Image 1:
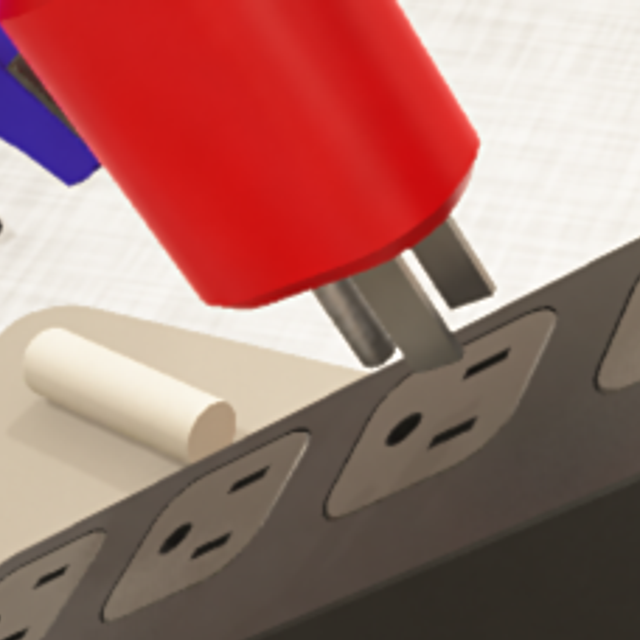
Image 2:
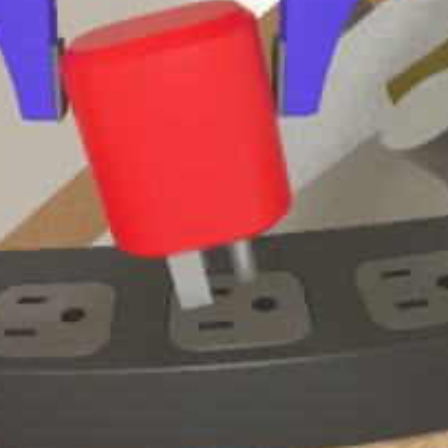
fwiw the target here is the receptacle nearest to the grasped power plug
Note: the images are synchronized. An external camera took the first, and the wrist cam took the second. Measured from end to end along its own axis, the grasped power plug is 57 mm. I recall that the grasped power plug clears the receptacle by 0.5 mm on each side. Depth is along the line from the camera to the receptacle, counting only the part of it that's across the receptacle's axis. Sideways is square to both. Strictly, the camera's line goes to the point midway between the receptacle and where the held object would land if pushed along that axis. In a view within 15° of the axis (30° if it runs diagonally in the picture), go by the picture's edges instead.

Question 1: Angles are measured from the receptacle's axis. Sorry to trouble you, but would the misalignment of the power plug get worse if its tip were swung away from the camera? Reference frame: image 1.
Yes
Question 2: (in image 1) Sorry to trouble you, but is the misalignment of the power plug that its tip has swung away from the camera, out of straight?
Yes
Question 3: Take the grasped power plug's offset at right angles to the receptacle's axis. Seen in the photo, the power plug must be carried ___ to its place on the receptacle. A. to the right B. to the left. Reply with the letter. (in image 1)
B
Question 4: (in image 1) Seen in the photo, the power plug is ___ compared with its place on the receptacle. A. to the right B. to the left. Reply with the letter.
A
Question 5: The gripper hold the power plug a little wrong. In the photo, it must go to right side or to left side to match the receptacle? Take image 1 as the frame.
Left side
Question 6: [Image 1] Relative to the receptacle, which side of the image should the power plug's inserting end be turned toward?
Right
